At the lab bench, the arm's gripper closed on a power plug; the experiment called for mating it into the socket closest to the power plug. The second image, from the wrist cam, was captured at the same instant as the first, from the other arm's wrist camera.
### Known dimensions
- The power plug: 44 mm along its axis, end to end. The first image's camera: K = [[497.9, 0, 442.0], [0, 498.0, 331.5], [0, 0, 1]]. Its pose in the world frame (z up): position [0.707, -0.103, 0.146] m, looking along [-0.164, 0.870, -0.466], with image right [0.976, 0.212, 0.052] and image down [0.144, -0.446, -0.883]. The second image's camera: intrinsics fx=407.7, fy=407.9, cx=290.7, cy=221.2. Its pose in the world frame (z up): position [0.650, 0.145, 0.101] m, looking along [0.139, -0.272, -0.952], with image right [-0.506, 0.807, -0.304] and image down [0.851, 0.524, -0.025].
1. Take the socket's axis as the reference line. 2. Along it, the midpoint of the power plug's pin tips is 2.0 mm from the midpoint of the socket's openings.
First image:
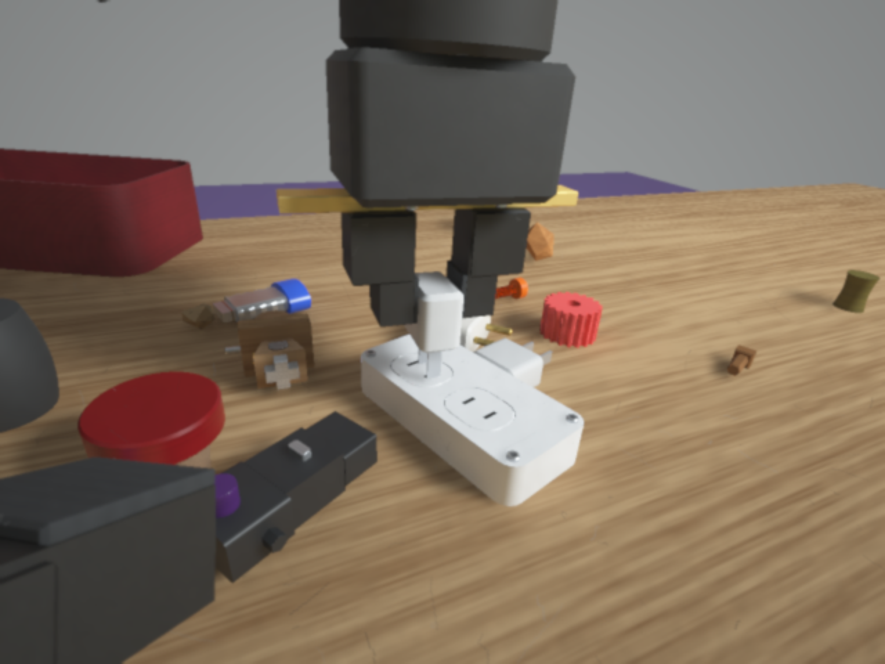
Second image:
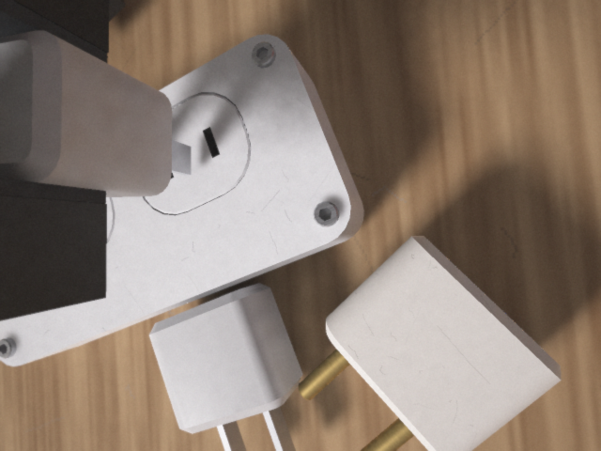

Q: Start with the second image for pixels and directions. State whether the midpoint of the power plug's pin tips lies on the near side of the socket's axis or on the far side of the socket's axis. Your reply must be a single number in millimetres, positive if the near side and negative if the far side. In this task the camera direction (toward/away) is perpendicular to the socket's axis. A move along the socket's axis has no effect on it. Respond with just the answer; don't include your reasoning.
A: -4
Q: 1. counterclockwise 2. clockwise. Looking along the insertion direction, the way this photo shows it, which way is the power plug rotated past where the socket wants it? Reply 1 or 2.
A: 2
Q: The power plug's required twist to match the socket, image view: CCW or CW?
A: CCW
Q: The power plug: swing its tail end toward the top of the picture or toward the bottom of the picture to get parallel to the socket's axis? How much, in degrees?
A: 0°
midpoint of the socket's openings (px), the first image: (421, 368)
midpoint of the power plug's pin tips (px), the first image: (428, 369)
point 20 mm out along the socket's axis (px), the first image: (423, 331)
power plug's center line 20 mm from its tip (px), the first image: (431, 331)
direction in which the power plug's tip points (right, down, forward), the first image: [-0.06, 0.89, 0.46]
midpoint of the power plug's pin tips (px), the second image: (164, 162)
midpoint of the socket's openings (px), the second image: (188, 154)
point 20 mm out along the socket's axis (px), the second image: (128, 134)
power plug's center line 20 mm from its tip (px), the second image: (98, 145)
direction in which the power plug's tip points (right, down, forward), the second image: [0.30, 0.02, 0.95]
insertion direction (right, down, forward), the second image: [0.30, 0.03, 0.95]
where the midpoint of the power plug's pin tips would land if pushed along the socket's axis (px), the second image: (169, 163)
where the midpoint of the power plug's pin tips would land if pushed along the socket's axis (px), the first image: (428, 373)
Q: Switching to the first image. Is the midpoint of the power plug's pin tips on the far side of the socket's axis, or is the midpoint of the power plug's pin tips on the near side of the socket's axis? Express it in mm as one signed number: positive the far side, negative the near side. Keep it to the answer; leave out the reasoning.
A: -4
